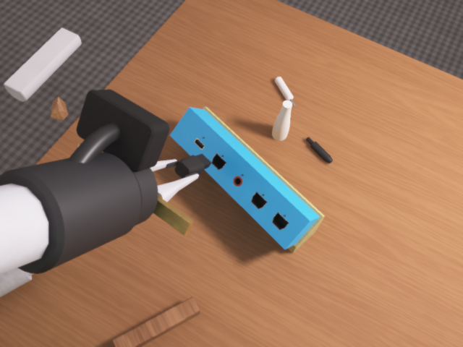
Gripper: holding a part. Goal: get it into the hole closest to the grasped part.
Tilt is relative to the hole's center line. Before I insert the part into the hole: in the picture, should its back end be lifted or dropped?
Lifted

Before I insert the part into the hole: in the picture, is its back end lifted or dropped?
Dropped

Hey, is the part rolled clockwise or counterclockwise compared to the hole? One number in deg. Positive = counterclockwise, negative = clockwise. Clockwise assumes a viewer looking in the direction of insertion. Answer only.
-1

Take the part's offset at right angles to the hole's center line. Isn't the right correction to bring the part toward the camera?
Yes

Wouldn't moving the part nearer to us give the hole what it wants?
Yes
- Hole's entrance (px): (218, 162)
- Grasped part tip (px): (204, 161)
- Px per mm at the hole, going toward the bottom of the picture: 0.9
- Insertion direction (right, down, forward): [0.45, -0.03, 0.89]
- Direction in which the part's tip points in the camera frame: [0.47, -0.21, 0.86]
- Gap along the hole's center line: 22.1 mm
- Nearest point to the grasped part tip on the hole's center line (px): (208, 162)
